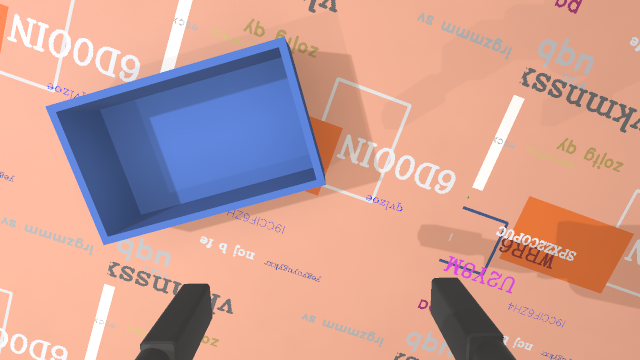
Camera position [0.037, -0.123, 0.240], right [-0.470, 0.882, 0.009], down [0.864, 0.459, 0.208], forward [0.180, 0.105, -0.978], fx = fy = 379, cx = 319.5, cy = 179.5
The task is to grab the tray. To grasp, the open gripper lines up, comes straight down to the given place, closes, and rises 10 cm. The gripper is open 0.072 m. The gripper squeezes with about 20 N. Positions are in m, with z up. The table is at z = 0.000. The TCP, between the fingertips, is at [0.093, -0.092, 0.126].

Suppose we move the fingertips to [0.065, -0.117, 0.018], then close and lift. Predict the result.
It's held firmly, and lifts cleanly.

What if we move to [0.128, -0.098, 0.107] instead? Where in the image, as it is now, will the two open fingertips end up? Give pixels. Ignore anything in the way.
[174, 342] and [357, 337]

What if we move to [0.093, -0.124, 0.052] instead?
[193, 198] and [333, 195]

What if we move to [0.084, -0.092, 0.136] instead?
[214, 295] and [454, 289]

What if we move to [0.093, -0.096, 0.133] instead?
[192, 307] and [425, 301]

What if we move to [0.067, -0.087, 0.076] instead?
[276, 202] and [436, 198]

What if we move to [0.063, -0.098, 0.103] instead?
[245, 198] and [438, 194]

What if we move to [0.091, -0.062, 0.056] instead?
[302, 253] and [441, 249]

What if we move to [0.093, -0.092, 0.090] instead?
[234, 256] and [405, 252]
